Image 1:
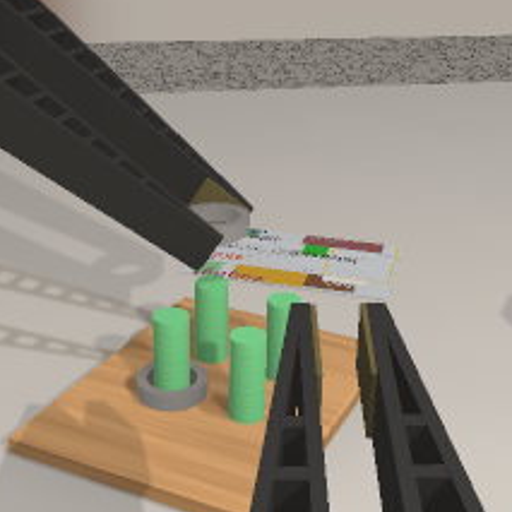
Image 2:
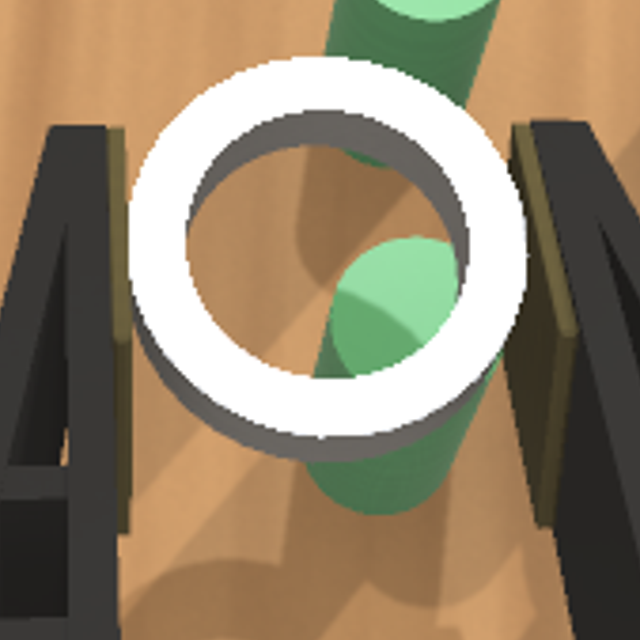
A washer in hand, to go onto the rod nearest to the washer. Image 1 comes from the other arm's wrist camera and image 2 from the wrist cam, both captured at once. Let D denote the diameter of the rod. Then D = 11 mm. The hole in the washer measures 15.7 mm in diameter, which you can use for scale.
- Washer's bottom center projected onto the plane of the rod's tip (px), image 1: (215,272)
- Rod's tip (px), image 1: (211,282)
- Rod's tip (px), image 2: (418,321)
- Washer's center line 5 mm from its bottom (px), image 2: (326,245)
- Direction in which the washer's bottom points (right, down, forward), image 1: [-0.04, 0.91, 0.42]
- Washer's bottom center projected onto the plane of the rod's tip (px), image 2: (300,352)
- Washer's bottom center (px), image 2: (319,275)
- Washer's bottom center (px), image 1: (215,231)
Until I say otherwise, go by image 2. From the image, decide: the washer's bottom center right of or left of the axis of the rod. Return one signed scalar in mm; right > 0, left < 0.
-6.4
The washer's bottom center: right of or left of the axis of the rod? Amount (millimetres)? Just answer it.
6.4 mm left
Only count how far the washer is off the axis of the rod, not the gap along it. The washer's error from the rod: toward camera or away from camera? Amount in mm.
Toward camera, 4.2 mm.
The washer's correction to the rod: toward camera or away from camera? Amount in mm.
Away from camera, 4.2 mm.
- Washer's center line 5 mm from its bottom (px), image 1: (215,216)
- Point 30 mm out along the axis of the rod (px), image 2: (481,145)
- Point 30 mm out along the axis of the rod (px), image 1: (212,195)
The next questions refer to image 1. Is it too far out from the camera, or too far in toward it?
Too far out from the camera, 7.6 mm.
